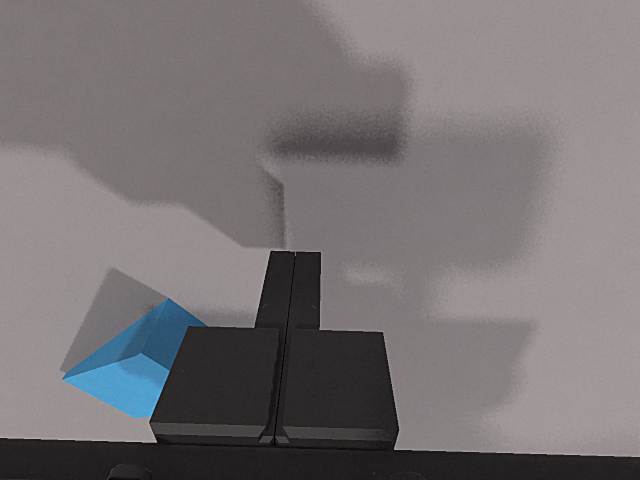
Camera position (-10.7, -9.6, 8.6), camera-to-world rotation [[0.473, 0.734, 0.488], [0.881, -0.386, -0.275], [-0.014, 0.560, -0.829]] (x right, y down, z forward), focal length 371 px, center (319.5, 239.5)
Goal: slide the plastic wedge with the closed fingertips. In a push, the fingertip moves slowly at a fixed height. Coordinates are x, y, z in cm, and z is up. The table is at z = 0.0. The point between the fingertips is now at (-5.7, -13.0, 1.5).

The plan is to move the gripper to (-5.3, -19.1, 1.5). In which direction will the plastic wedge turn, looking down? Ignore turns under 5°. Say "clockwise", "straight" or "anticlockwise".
anticlockwise

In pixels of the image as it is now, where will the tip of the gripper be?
(128, 361)

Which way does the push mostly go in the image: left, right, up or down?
left

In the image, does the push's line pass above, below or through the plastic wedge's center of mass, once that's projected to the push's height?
Above it

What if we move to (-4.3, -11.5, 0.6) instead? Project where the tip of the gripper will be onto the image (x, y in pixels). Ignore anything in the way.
(372, 275)

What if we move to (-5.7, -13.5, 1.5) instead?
(279, 289)
